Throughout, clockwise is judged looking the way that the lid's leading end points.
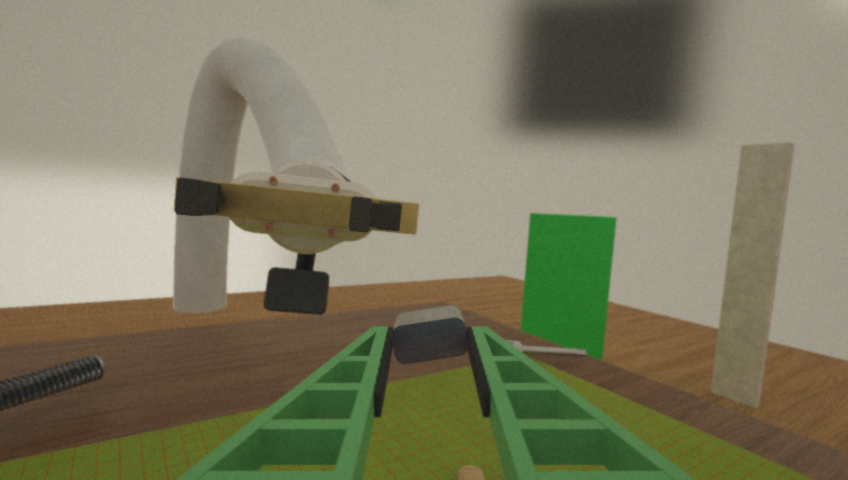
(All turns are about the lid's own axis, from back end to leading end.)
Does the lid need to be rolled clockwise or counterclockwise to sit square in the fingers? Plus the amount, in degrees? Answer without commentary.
Clockwise, 9°

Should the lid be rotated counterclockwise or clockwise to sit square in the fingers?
Clockwise
